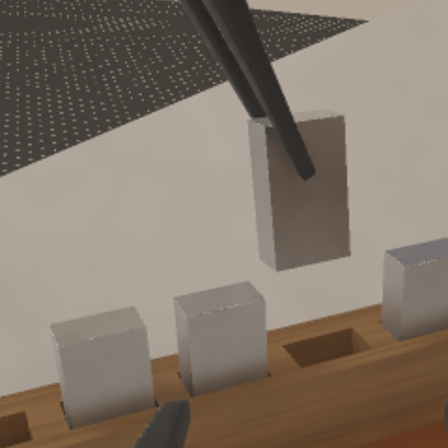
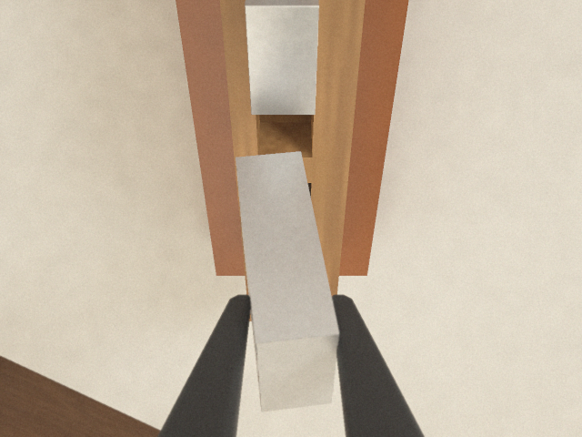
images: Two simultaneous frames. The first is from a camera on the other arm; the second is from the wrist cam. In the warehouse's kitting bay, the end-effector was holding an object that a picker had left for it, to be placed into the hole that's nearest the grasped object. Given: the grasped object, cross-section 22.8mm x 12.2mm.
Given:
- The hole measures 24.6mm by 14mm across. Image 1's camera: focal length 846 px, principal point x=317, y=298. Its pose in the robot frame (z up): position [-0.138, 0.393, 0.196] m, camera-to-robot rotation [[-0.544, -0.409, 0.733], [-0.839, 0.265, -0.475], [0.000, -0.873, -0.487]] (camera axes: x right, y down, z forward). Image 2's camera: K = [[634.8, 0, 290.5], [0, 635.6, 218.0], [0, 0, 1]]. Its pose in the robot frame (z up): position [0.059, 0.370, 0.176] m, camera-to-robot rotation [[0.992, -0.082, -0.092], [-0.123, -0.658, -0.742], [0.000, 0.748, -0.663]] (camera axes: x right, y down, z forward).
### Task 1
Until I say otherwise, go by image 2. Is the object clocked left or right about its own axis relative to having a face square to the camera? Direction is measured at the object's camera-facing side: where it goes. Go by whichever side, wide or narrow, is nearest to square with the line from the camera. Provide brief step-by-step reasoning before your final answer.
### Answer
Across its leading end, its midline runs from x=239, y=199 to x=300, y=193
Square to the camera, that would run from x=239, y=200 to x=300, y=191
So it's rolled about 5° right
Final answer: Right
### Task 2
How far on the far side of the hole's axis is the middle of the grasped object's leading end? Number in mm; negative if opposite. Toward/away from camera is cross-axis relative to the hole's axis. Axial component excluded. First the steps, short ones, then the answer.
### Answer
Image 2: leading end at x=269, y=196, hole at x=284, y=120
Image 1: leading end at x=304, y=257, hole at x=327, y=347
Let g be the gap along the axis, d the offset away from image 2's camera, and s the offset to the right in image 2
s ≈ -3.0 mm
In image 2 it looks 14.9 mm out along the axis: 0.64 g + 0.77 d + 0.01 s = 14.9
In image 1 it looks -6.6 mm across the axis (right is positive): 0.91 d - 0.42 s = -6.6
Solving: g = 33.7 mm, d = -8.6 mm
Final answer: -8.6
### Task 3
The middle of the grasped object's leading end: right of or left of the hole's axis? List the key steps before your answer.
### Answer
Leading end at x=269, y=196, hole at x=284, y=120
Gap along the axis ≈ 33.9 mm
Pushed straight in, it lands at x=273, y=91
Its miss has a component of 12.4 px left
Scale that way ≈ 4.17 px/mm
Offset = 12.4 / 4.17 = 3.0 mm
Final answer: Left
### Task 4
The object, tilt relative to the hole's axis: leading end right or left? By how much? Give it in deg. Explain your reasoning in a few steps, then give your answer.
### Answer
Leading end at x=269, y=196
30 mm back along its center line: x=289, y=324
If it were straight, that would be at x=265, y=325
The difference has a component of 23.5 px right
At about 5.95 px/mm, that's 23.5 / 5.95 = 3.9 mm
Its rear end leans asin(3.9 / 30) = 7° that way, so its leading end points left
Final answer: 7 degrees left
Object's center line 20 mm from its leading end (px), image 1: x=300, y=189
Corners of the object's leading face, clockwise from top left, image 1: x=259, y=259, x=331, y=244, x=350, y=256, x=276, y=272
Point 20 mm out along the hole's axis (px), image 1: x=327, y=290
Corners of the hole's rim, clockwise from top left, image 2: x=254, y=78, x=314, y=78, x=312, y=157, x=258, y=157
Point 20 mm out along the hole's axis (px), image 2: x=284, y=178
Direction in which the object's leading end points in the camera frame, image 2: [-0.13, -0.74, 0.66]
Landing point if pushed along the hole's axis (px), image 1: x=305, y=358
